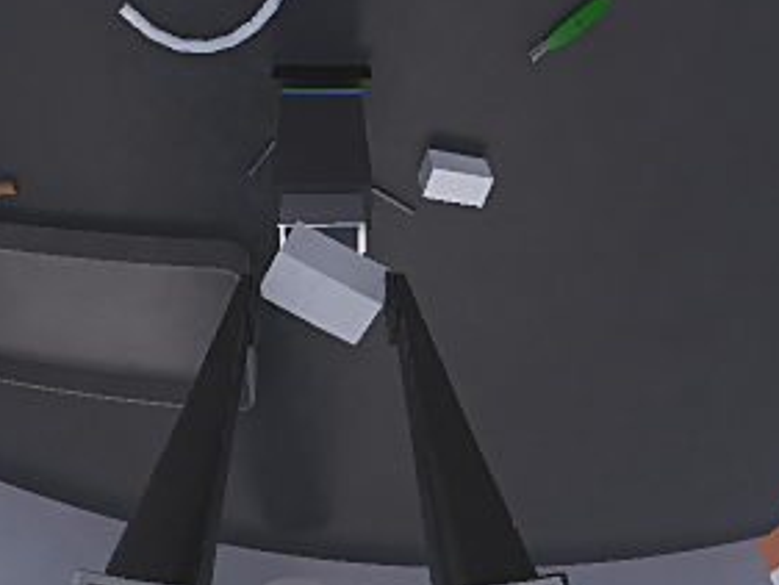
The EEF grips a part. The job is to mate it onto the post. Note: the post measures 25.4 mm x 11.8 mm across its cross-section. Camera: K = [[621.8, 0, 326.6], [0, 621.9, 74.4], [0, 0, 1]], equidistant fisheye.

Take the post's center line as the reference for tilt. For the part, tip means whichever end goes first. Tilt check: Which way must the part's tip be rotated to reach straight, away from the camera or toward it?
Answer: The tip must be rotated 10° toward the camera.
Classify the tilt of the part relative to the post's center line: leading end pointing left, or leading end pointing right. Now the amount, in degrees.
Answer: 13° right
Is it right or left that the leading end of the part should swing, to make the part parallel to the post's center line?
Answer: Left
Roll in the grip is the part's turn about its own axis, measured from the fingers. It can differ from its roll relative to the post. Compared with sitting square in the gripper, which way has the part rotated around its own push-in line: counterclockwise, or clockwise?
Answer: It has rotated clockwise, by 26 degrees.
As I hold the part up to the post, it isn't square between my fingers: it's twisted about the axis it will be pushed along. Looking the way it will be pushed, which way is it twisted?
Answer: Clockwise
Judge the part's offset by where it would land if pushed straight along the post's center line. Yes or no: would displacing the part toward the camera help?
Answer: No
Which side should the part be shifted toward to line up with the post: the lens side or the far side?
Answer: the far side
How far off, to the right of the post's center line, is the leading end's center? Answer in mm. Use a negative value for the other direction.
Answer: 3.0
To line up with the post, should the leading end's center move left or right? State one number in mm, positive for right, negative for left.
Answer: -3.0
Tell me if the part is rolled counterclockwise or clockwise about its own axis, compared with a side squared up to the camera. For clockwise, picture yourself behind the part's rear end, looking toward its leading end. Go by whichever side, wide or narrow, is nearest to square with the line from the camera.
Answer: Clockwise
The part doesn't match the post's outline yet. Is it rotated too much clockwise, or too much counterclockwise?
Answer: It's rotated too much clockwise.
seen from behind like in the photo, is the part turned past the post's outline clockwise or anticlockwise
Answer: clockwise
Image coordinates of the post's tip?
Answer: [322, 239]
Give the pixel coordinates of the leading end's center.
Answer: [333, 265]
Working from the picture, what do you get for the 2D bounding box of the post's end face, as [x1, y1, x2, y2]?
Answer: [279, 223, 365, 254]
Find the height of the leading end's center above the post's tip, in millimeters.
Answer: 15.1
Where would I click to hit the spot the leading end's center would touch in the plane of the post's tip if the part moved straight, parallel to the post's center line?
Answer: [332, 232]
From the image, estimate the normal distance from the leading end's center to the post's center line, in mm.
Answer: 3.9
